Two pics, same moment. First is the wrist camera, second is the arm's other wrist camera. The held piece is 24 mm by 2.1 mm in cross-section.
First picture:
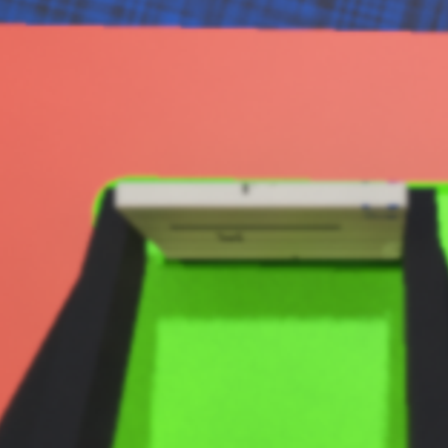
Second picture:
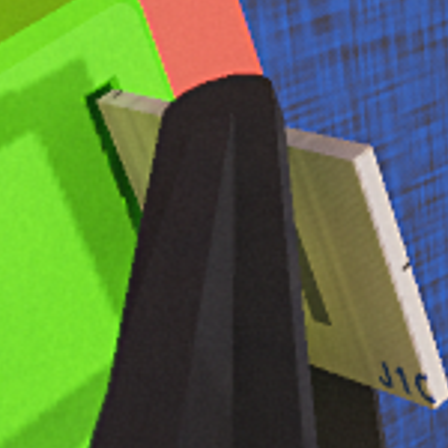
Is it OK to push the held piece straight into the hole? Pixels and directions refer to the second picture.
Yes. It's lined up and straight, so push it straight in.
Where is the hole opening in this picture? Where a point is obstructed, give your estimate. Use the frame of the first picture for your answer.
(283, 252)
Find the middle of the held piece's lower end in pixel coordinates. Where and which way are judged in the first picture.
(283, 248)
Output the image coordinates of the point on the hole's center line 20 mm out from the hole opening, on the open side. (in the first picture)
(270, 226)
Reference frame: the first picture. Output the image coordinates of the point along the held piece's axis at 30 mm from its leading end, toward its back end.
(263, 198)
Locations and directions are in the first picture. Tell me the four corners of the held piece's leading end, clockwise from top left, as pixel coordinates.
(168, 238), (399, 238), (399, 258), (167, 258)
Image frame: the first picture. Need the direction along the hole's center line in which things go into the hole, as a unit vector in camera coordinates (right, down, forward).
[0.00, 0.12, 0.99]
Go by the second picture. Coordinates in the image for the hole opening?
(146, 209)
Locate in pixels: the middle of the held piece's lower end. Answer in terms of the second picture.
(150, 207)
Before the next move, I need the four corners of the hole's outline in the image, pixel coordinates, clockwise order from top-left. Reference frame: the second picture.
(87, 98), (113, 82), (200, 309), (177, 327)
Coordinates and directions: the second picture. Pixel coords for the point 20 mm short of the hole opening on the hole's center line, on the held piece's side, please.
(292, 256)
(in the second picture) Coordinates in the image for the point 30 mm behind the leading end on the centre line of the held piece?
(387, 278)
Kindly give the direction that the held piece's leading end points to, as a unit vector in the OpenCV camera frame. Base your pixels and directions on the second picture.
[-0.69, -0.18, 0.70]
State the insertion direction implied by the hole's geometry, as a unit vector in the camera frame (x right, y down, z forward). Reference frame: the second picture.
[-0.68, -0.19, 0.71]
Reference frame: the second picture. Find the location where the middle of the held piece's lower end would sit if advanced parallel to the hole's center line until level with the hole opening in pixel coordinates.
(149, 207)
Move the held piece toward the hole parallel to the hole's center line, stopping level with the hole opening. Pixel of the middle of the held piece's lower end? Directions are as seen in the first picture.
(283, 248)
